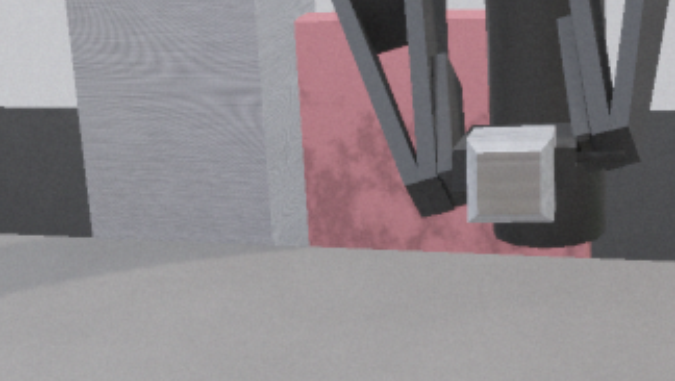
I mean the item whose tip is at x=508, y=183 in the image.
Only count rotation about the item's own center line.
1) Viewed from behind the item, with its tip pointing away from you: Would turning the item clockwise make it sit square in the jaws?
yes
